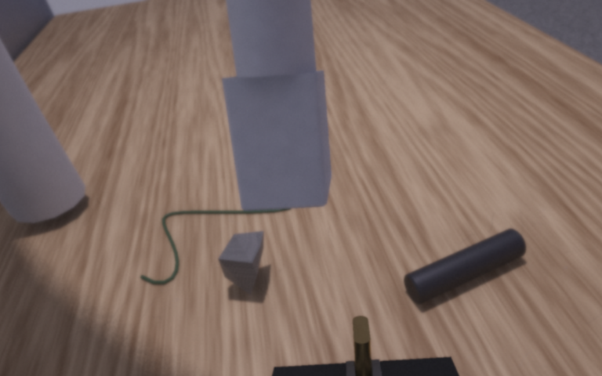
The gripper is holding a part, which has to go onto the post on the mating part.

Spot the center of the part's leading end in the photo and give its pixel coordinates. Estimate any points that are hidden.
(291, 191)
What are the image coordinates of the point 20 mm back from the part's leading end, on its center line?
(276, 50)
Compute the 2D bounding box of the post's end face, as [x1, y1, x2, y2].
[352, 315, 370, 343]
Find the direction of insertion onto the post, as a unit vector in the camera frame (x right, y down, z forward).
[0.04, 0.93, 0.36]
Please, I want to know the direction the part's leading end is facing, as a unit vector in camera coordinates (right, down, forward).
[0.05, 0.93, 0.36]
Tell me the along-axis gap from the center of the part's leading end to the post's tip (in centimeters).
2.63 cm
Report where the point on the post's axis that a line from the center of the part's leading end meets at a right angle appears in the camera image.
(354, 185)
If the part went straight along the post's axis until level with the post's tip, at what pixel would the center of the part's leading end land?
(305, 337)
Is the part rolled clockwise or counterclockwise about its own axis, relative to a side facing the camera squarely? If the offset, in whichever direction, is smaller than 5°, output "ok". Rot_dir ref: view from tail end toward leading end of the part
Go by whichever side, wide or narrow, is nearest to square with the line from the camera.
clockwise
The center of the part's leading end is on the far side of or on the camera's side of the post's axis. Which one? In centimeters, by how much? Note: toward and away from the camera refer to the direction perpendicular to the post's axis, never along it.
camera's side, 0.13 cm
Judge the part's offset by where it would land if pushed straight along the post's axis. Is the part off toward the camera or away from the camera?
toward the camera
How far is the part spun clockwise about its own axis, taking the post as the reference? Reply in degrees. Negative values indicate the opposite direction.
+2
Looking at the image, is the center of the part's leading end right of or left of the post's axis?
left
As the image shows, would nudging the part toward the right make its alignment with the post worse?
No
